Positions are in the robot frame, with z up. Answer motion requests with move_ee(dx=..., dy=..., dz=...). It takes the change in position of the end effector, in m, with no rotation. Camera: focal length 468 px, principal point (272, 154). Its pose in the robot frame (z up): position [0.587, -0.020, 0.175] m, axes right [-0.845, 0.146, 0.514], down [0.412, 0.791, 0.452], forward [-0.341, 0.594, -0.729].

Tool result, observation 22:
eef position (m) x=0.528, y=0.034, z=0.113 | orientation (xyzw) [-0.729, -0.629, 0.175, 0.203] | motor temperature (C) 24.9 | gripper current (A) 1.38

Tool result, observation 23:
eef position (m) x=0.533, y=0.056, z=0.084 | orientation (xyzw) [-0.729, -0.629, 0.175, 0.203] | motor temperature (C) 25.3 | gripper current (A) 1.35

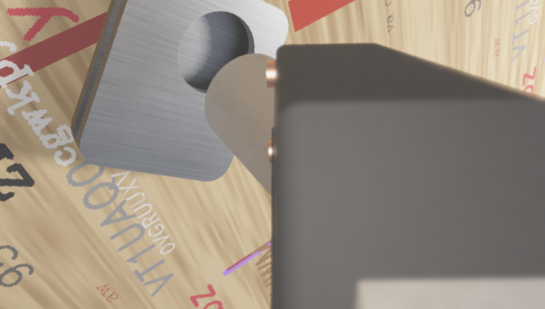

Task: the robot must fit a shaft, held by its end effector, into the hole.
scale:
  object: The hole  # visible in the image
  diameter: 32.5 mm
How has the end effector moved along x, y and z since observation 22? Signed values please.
x=0.005, y=0.022, z=-0.029
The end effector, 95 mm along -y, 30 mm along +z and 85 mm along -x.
move_ee(dx=-0.085, dy=-0.095, dz=0.030)
